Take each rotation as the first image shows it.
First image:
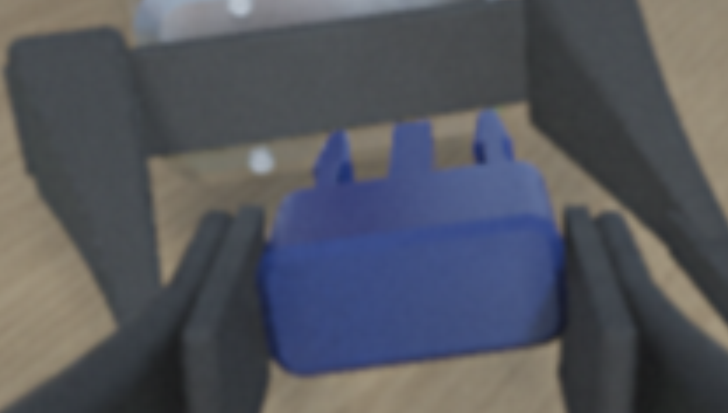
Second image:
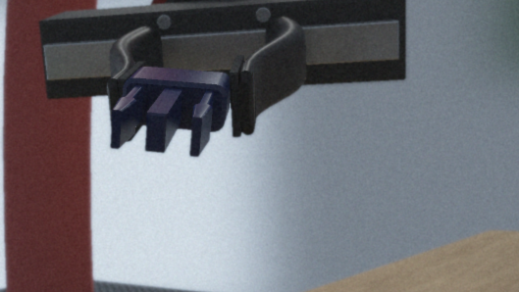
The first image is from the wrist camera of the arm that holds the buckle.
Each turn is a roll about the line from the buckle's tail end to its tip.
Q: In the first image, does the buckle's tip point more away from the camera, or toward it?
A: away
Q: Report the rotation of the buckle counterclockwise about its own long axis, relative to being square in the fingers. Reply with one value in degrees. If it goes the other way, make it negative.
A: 8
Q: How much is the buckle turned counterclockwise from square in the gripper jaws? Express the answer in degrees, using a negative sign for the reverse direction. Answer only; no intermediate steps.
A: 8
